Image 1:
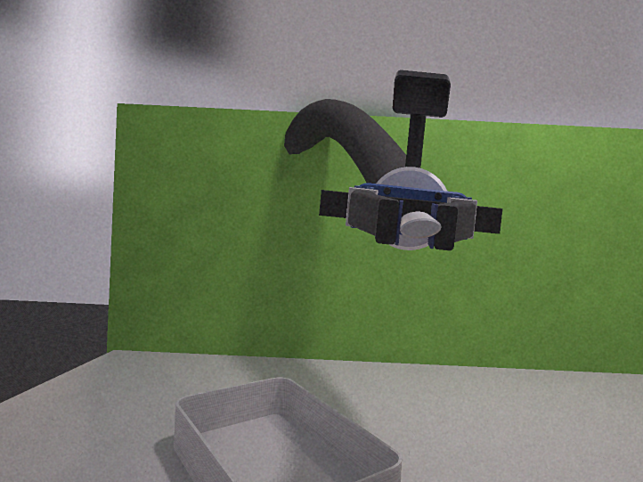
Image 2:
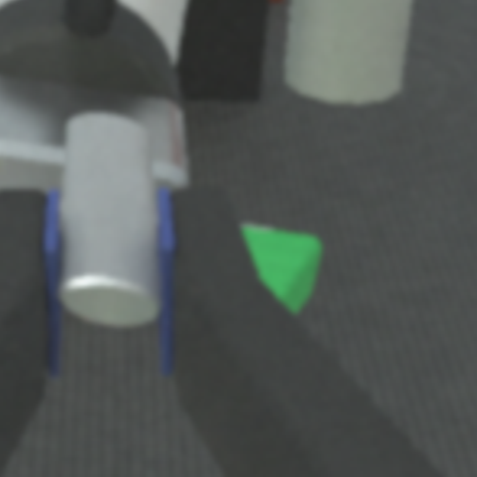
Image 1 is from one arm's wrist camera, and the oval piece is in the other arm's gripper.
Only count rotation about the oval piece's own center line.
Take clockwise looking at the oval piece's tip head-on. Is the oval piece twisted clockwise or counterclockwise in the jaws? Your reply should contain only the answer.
Counterclockwise
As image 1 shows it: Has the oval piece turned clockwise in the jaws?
No
